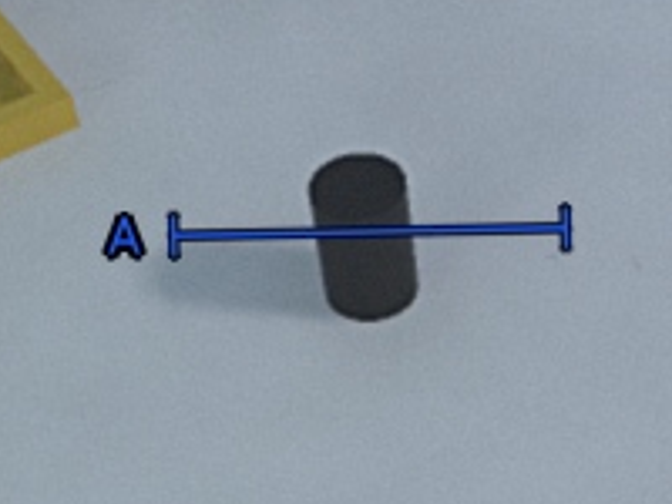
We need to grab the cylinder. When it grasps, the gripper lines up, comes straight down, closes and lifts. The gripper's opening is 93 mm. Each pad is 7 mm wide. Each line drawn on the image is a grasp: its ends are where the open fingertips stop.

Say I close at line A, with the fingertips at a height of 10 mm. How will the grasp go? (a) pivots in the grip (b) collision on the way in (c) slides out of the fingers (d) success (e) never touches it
d
